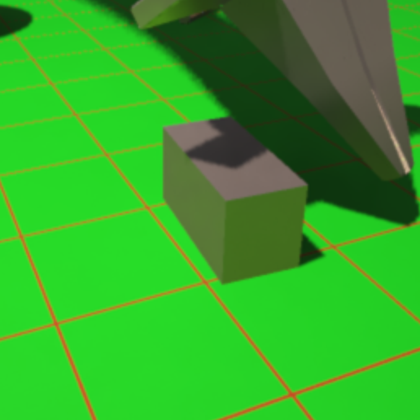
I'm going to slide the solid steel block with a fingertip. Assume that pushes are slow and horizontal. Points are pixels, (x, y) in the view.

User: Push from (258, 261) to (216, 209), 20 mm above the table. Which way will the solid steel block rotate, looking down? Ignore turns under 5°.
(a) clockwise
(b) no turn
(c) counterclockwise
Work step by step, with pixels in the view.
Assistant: In the view, it goes mostly up.
The center of mass is at (226, 192). Projected to the push's height, it's at (227, 171).
The push's line passes left of the center of mass.
Pushing up, left of the center of mass, turns it clockwise.
Answer: a
